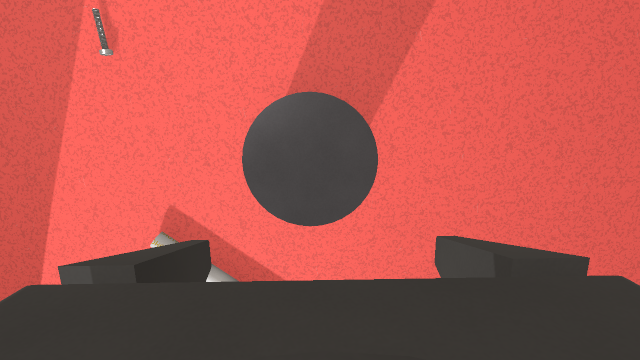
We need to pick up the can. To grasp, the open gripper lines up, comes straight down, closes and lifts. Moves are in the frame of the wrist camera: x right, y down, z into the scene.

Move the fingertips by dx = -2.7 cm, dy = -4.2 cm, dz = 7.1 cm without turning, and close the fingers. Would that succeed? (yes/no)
no
